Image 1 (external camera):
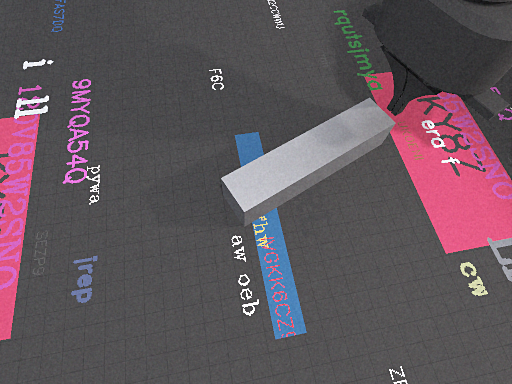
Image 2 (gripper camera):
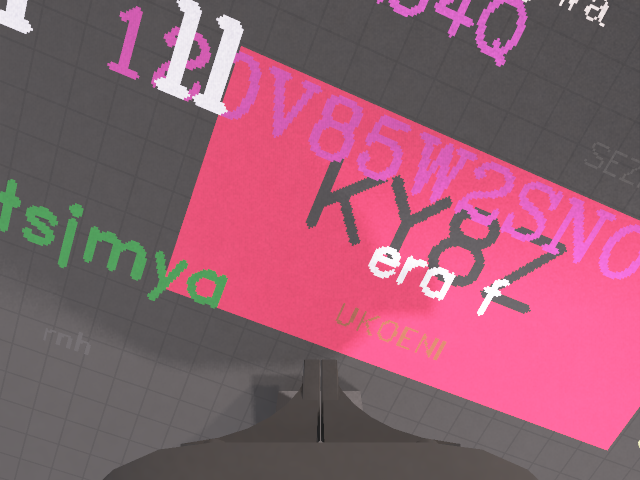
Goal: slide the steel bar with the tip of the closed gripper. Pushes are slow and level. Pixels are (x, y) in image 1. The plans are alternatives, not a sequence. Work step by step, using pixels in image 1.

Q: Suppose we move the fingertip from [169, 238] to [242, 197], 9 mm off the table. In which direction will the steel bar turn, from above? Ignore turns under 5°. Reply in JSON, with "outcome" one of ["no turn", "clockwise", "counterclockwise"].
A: Center of mass: [309, 159]
Looking along the push, its line passes 2 mm left of the center of mass.
That leaves almost no lever to turn it.
Answer: {"outcome": "no turn"}

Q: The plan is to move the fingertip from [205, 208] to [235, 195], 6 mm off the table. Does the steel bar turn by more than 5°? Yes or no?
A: Center of mass: [309, 159]
Looking along the push, its line passes 1 mm right of the center of mass.
That leaves almost no lever to turn it.
Answer: No

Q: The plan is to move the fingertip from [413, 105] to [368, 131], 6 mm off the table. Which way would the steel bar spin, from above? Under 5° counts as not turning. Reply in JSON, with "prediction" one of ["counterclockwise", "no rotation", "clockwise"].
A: Center of mass: [309, 159]
Looking along the push, its line passes 2 mm left of the center of mass.
That leaves almost no lever to turn it.
Answer: {"prediction": "no rotation"}

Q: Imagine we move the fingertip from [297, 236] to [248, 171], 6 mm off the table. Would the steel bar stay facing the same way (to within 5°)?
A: Center of mass: [309, 159]
Looking along the push, its line passes 40 mm left of the center of mass.
Pushing on the left turns it clockwise.
Answer: No.

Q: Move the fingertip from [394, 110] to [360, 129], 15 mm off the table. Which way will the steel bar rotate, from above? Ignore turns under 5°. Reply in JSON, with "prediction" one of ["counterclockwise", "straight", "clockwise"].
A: Center of mass: [309, 159]
The line of the push goes through the center of mass.
That leaves almost no lever to turn it.
Answer: {"prediction": "straight"}

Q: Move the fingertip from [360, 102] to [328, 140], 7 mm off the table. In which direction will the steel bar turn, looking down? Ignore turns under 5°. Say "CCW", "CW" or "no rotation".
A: Center of mass: [309, 159]
The line of the push goes through the center of mass.
The fingertip meets that side 72° from head-on, so it slides along it, and the force ends up left of the center of mass.
That turns it clockwise.
Answer: CW

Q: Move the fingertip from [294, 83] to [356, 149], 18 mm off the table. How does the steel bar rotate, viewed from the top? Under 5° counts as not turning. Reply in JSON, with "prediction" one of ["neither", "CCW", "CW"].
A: Center of mass: [309, 159]
Looking along the push, its line passes 30 mm left of the center of mass.
Pushing on the left turns it clockwise.
Answer: {"prediction": "CW"}

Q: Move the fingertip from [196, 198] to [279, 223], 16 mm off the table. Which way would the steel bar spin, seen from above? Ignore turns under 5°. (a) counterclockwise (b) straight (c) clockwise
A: Center of mass: [309, 159]
Looking along the push, its line passes 55 mm right of the center of mass.
Pushing on the right turns it counterclockwise.
Answer: a
